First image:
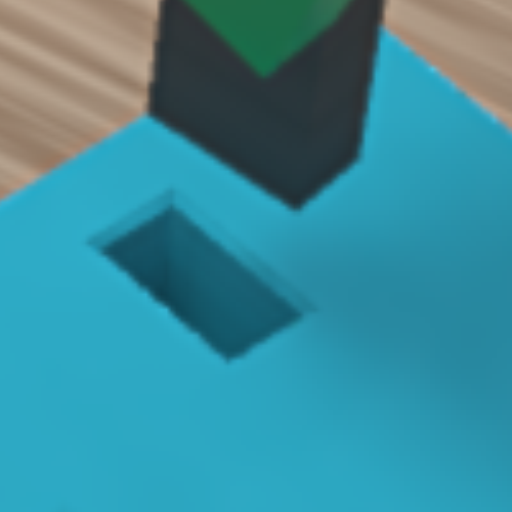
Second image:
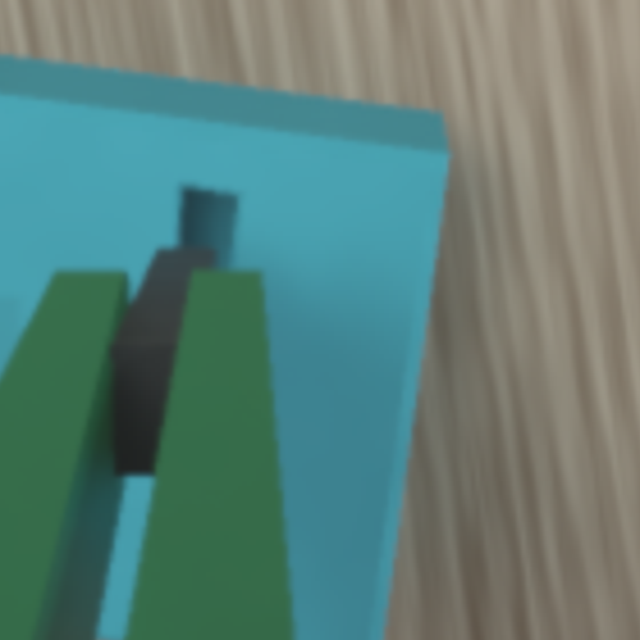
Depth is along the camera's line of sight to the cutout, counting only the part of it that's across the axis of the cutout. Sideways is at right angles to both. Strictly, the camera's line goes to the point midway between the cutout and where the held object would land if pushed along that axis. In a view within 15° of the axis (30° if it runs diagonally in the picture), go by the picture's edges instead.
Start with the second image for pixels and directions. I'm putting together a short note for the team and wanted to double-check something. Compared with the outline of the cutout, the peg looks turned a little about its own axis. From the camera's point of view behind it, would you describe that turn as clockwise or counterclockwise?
Counterclockwise

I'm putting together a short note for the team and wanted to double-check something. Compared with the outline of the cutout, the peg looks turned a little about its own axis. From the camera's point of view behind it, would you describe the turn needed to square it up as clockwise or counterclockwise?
Clockwise

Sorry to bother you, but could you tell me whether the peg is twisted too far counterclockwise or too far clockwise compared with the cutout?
Counterclockwise

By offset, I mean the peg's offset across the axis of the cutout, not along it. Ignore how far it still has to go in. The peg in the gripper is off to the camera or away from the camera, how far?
Away from the camera, 1.9 mm.

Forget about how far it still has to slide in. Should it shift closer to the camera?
Yes

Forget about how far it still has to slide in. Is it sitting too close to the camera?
No
